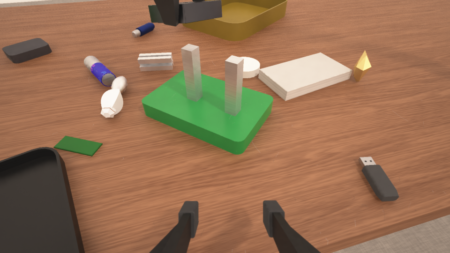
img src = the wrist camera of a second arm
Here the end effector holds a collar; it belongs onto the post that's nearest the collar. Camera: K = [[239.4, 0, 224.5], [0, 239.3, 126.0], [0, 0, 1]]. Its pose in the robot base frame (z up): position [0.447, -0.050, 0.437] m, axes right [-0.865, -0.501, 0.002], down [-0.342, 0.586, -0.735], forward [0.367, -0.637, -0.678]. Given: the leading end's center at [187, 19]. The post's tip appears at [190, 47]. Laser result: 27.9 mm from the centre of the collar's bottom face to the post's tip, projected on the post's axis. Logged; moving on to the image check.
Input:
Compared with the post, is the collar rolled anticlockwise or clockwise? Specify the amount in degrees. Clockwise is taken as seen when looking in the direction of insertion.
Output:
8° clockwise
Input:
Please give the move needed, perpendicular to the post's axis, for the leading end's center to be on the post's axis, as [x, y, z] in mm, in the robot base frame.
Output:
[0.0, 0.0, 0.0]
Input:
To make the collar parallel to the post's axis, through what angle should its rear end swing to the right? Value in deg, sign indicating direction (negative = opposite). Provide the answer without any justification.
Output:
2
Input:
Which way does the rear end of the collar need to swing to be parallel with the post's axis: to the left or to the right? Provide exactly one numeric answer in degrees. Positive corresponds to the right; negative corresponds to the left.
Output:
2
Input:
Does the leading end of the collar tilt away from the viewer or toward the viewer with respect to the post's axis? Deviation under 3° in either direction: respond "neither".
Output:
Toward
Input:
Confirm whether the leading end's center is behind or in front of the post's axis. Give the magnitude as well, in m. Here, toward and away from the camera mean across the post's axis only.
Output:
Hard to tell from this view: somewhere between 0.003 m in front and 0.008 m behind. A closer look or another angle would help.
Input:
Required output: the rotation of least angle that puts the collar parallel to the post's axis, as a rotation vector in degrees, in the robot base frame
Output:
[-10, -10, 0]
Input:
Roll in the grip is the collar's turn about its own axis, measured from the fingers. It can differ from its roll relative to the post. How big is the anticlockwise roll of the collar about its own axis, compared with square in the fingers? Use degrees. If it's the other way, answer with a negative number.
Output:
-18
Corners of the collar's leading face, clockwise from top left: [150, 22], [188, 17], [223, 17], [185, 23]
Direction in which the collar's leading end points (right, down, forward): [0.06, 0.87, 0.48]
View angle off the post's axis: 66°
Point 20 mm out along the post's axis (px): [188, 28]
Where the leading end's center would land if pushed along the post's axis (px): [189, 47]
